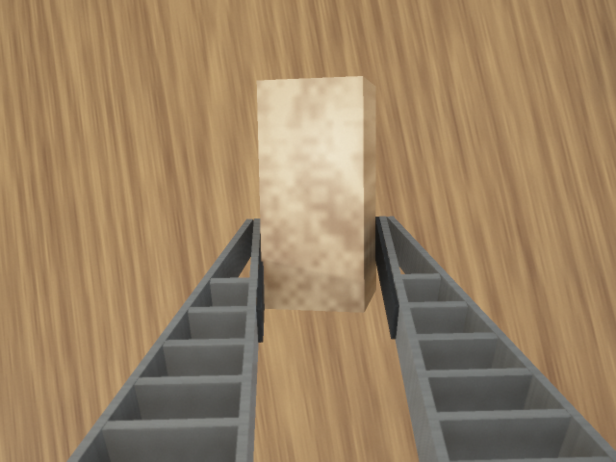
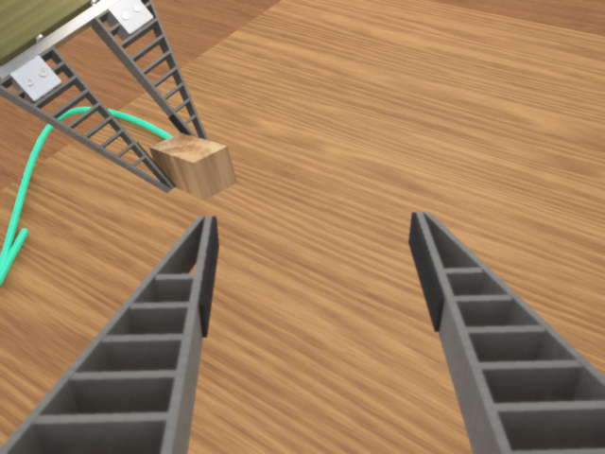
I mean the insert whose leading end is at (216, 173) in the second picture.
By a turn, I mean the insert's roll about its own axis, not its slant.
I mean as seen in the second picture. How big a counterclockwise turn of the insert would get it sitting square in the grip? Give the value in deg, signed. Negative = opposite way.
14

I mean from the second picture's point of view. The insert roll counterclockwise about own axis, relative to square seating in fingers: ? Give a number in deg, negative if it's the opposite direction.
-14

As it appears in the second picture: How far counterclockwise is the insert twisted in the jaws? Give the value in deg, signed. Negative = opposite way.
-14

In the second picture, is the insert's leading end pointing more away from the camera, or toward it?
Toward
